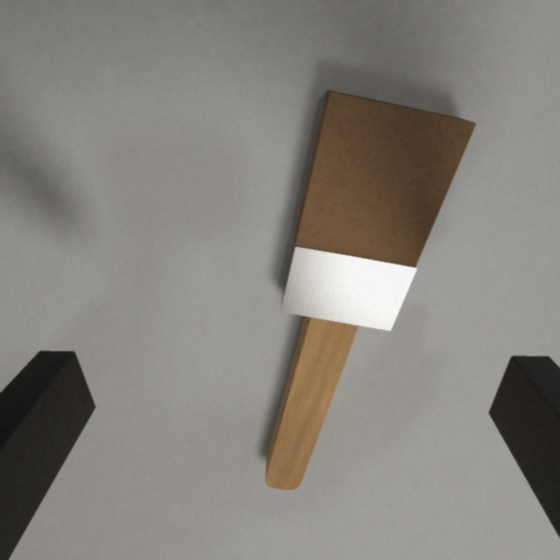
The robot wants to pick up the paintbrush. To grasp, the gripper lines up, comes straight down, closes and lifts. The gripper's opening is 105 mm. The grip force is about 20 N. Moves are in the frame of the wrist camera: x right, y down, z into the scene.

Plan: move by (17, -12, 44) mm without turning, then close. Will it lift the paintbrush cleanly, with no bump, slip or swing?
Yes

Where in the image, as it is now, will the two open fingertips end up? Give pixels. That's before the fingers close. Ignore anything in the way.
(192, 317) and (473, 319)

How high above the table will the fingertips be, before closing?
8 mm
